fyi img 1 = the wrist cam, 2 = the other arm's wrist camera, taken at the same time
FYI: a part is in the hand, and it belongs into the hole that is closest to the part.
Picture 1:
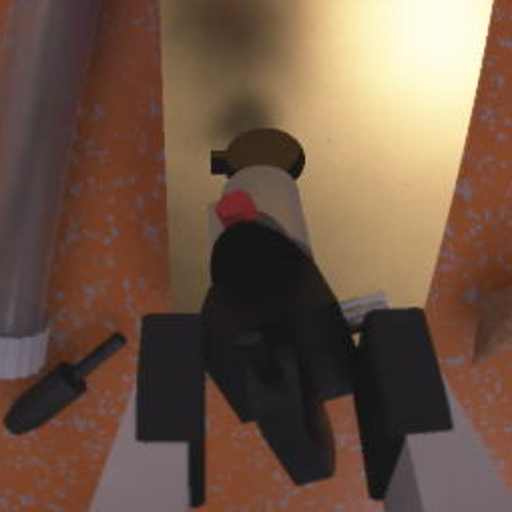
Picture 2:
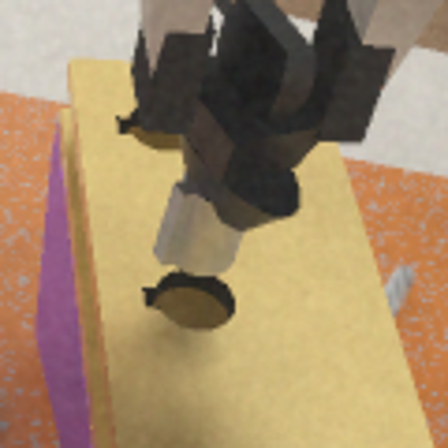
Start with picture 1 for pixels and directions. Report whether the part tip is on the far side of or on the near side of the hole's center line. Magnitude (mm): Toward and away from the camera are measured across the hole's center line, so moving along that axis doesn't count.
near side, 2 mm
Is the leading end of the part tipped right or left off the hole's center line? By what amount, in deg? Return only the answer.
left, 2.6 degrees
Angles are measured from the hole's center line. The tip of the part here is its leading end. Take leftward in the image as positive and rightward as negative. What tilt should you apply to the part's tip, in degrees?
-2.6°
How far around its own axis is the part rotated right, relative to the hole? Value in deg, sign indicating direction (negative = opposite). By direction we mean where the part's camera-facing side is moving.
-21.0
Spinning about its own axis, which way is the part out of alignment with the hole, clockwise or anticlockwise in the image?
It's out anticlockwise.
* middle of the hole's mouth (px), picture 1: (263, 162)
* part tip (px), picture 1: (259, 195)
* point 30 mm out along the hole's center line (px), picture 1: (275, 283)
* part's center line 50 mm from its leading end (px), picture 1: (299, 457)
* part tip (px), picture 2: (198, 251)
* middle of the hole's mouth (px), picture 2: (195, 299)
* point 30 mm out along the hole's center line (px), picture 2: (230, 176)
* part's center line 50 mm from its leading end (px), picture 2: (277, 22)
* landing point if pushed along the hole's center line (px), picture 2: (186, 293)
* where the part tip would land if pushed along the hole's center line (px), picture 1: (255, 156)
